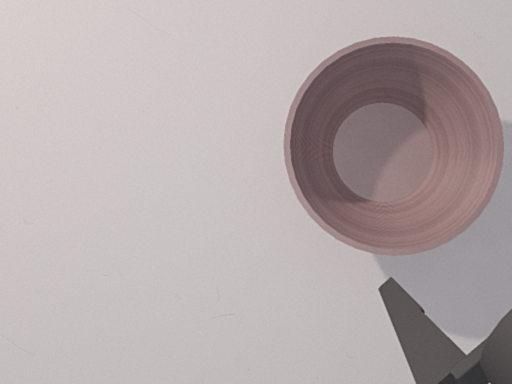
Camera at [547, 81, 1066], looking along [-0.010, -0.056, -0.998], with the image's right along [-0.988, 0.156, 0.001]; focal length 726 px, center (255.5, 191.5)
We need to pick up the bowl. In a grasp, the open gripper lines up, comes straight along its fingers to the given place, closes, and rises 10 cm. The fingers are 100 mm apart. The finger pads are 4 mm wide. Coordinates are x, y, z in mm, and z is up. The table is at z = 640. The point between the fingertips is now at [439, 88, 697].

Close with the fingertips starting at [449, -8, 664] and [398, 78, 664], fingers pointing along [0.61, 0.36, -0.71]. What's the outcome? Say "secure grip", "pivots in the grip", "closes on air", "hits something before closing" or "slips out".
slips out
